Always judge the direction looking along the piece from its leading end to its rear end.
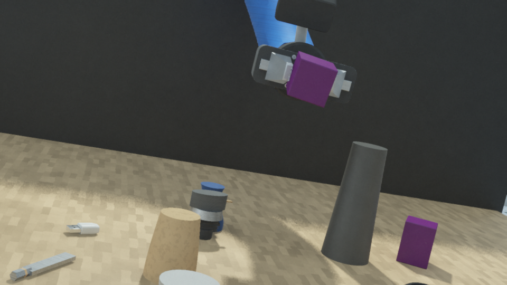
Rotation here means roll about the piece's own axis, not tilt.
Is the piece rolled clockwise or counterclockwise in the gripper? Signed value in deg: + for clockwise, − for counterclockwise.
+5
